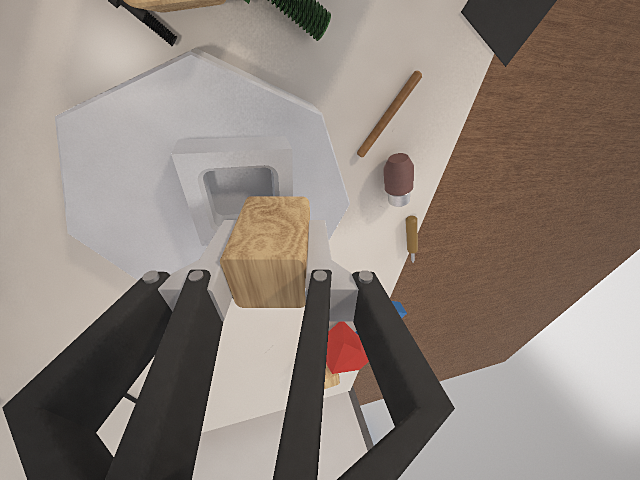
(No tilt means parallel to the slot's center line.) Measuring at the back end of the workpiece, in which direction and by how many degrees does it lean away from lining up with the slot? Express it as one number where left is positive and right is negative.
+16°
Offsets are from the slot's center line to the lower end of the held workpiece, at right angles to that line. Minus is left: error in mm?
16.0 mm
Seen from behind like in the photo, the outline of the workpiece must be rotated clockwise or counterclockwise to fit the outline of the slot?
clockwise
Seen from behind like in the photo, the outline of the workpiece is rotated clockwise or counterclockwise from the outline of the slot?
counterclockwise
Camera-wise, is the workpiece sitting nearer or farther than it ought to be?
farther
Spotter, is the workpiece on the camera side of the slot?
No
